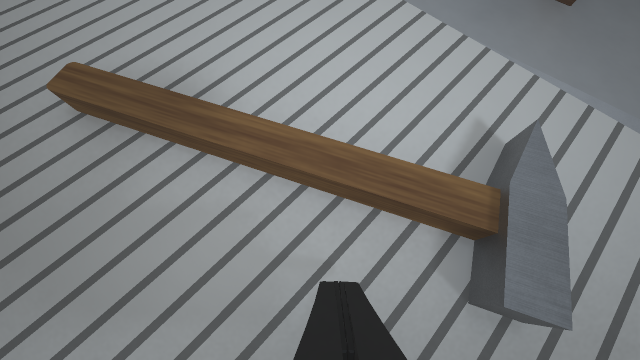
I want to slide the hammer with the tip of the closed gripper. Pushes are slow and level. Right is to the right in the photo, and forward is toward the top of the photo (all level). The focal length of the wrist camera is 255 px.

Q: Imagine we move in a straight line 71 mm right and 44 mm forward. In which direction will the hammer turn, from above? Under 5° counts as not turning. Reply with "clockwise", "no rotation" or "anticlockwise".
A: clockwise

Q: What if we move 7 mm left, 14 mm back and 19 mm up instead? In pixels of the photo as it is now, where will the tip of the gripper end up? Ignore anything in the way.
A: (323, 328)

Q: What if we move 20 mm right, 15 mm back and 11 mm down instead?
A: (382, 321)

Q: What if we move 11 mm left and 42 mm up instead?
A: (311, 283)

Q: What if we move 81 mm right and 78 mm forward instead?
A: (478, 135)

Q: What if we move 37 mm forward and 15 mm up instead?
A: (338, 192)

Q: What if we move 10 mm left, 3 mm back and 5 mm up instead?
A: (316, 291)
